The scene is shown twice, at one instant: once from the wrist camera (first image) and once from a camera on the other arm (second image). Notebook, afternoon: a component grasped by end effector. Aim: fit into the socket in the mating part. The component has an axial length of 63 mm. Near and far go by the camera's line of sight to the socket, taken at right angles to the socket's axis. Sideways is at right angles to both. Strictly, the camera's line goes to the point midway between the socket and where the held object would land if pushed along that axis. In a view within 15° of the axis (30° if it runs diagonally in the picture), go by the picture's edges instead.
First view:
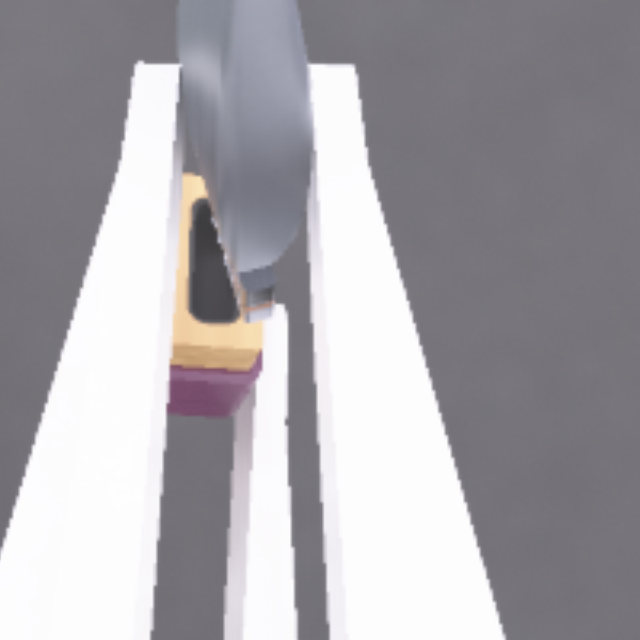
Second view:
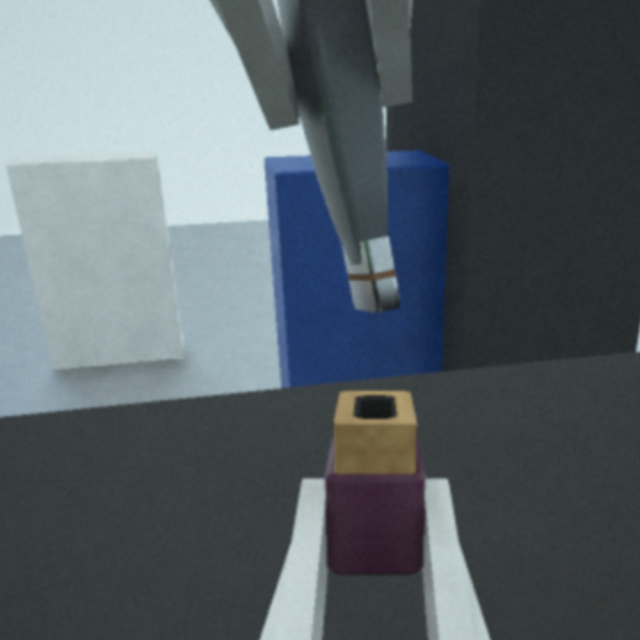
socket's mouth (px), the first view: [215, 258]
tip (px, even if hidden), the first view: [242, 266]
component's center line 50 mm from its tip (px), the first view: [244, 19]
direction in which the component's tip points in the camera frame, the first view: [0.00, 0.55, 0.84]
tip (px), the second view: [376, 308]
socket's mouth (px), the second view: [375, 406]
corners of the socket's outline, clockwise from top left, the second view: [359, 395], [391, 395], [393, 418], [357, 418]
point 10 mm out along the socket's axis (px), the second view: [375, 344]
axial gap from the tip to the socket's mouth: 16.5 mm
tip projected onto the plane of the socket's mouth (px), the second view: [376, 418]
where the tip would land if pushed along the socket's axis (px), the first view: [216, 318]

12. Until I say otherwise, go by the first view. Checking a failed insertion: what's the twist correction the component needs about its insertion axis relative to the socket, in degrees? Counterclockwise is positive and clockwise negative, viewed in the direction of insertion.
-16°

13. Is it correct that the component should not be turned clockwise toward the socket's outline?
No

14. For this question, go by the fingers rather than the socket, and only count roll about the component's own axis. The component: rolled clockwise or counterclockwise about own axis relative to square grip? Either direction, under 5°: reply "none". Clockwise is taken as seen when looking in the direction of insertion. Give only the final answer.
counterclockwise

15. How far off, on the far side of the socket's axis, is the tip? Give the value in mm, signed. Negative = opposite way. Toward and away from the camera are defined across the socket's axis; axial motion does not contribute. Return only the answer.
-6.9

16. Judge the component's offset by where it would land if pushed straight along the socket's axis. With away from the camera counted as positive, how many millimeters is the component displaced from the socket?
-6.9 mm

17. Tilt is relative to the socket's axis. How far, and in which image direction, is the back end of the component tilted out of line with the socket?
10° to the left

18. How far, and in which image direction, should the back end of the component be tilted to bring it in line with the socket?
10° to the right
